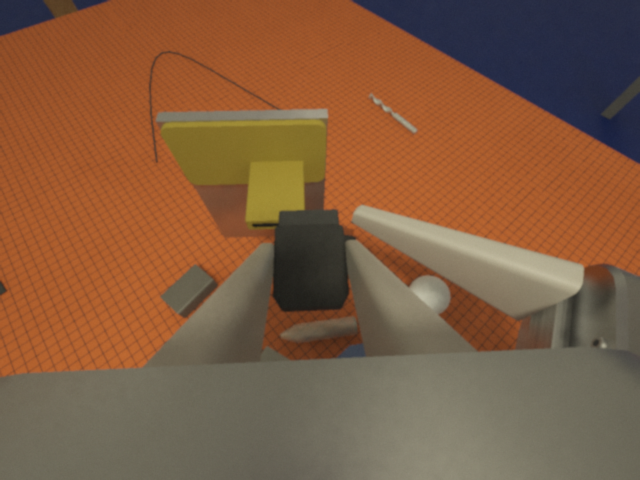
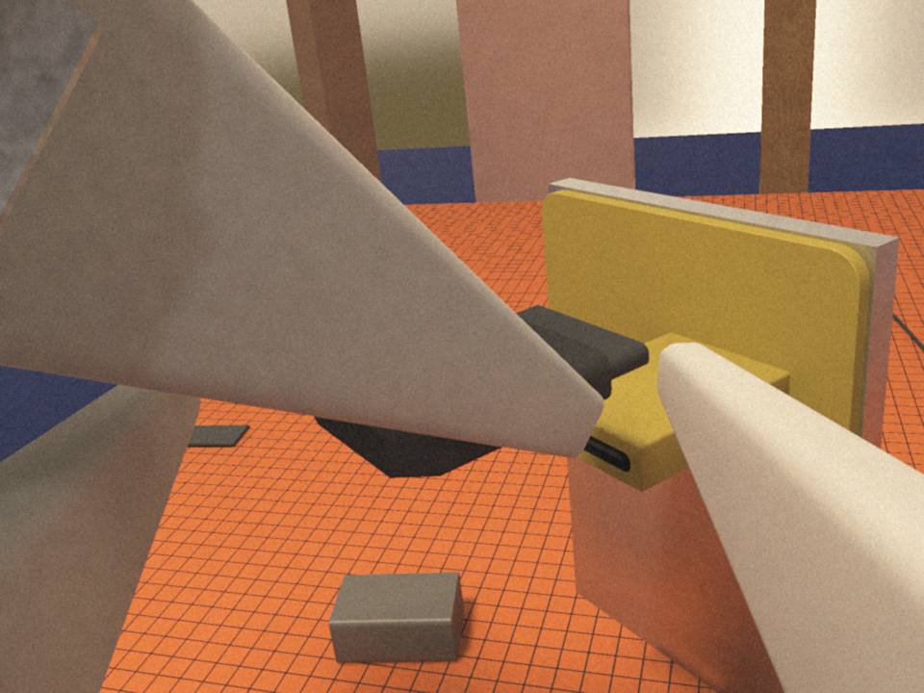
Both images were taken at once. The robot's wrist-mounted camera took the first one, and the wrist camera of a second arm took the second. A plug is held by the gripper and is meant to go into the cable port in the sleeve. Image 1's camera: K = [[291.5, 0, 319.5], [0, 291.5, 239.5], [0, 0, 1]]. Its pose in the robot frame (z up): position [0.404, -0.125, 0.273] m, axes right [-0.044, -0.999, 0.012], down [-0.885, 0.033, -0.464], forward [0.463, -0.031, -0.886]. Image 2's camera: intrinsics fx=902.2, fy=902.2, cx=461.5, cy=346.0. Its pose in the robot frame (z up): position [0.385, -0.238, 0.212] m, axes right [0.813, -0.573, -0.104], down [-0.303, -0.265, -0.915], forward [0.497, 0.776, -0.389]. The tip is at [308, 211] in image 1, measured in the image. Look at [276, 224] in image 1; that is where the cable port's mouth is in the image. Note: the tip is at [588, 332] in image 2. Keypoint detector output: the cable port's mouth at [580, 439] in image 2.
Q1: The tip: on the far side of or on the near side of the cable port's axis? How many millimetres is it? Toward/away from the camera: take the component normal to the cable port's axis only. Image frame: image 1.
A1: near side, 38.2 mm
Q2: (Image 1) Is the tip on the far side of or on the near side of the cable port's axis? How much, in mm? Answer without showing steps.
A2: near side, 38.2 mm
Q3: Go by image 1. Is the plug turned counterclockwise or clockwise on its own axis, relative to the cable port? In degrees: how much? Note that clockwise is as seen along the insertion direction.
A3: 0°
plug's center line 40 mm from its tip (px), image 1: [311, 287]
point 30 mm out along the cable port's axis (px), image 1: [274, 268]
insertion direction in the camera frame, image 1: [-0.04, -0.89, 0.46]
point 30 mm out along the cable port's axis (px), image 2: [472, 491]
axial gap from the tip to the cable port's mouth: 14.8 mm
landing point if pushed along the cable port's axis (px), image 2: [647, 309]
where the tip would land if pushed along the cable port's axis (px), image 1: [307, 188]
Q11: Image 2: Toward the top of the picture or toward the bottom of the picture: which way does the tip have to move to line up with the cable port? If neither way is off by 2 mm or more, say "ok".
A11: down
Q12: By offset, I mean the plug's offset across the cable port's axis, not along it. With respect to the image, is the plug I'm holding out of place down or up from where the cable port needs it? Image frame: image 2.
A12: up
